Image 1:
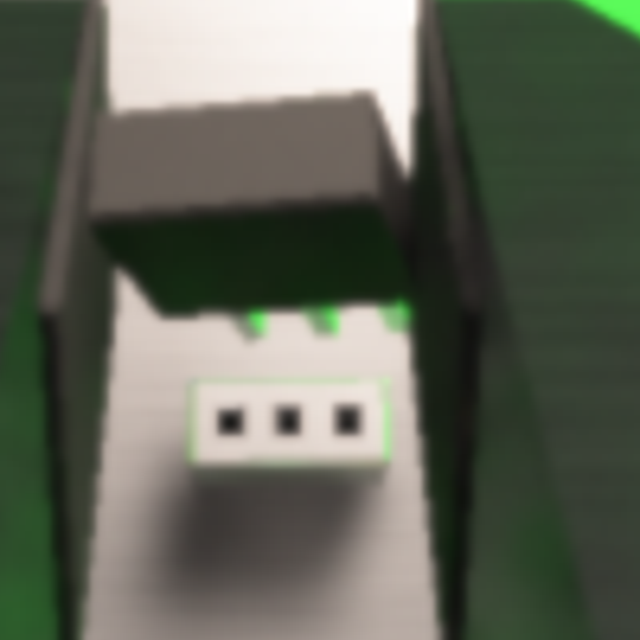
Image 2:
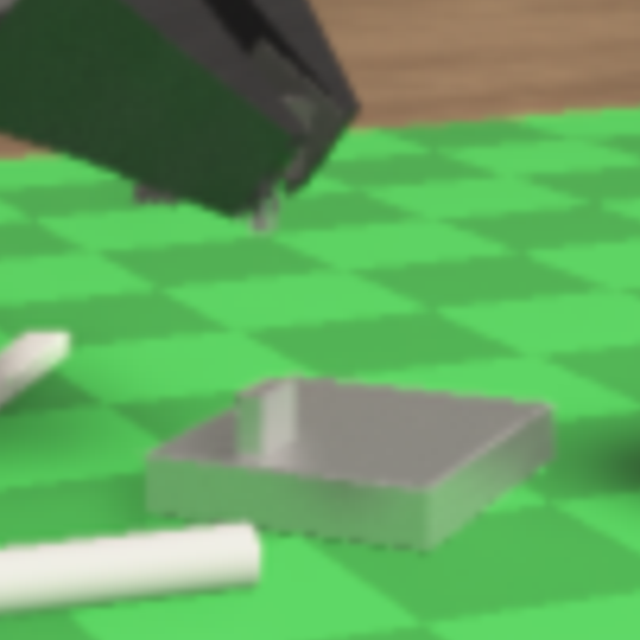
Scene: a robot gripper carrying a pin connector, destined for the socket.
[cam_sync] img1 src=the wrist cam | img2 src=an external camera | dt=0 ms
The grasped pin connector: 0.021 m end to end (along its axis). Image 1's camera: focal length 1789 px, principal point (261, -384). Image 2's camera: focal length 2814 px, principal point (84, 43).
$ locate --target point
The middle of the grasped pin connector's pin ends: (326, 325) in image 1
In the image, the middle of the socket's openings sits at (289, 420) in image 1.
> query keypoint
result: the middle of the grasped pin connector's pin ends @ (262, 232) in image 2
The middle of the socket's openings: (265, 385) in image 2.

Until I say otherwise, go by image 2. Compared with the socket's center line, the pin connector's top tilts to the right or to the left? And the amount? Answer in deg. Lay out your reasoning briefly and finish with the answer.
Tip at (262, 232)
20 mm back along its center line: (285, 106)
If it were straight, that would be at (260, 105)
The difference has a component of 25.1 px to the right
At about 6.39 px/mm, that's 25.1 / 6.39 = 3.9 mm
Its top leans asin(3.9 / 20) = 11° that way, so its tip points to the left
=> 11° right
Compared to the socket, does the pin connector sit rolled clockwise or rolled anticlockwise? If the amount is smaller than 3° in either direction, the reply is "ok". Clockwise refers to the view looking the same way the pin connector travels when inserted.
ok
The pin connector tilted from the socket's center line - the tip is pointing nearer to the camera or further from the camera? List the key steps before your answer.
If it were straight, the pin connector would be seen about 79° from end-on
It's seen about 85° from end-on
Its top leans 85 - 79 = 6° further from the camera, so its tip points nearer to the camera
=> nearer
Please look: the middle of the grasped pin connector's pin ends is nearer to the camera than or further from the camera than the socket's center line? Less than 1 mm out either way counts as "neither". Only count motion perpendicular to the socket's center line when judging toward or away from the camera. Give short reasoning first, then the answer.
Tip at (262, 232), socket at (265, 385)
Gap along the axis ≈ 25.0 mm
Pushed straight in, it lands at (265, 389)
Its miss has a component of 3.8 px nearer to the camera
Scale that way ≈ 1.57 px/mm
Offset = 3.8 / 1.57 = 2.4 mm
=> nearer
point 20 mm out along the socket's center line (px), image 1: (283, 366)
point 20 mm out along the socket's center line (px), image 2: (263, 260)
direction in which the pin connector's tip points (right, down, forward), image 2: [-0.18, 0.98, 0.03]
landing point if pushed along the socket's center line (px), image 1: (324, 400)
